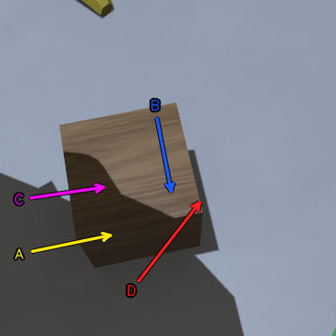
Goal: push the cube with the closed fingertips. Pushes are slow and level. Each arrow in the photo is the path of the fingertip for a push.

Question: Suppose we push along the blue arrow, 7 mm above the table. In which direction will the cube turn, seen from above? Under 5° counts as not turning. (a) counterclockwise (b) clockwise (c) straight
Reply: b
